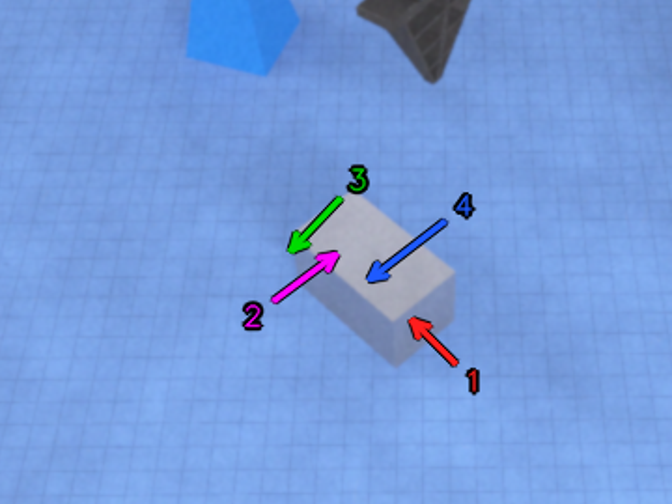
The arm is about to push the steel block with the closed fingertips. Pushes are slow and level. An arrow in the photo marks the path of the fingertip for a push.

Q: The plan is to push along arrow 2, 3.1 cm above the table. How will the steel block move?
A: It slides, and turns clockwise by about 25° (seen from above).
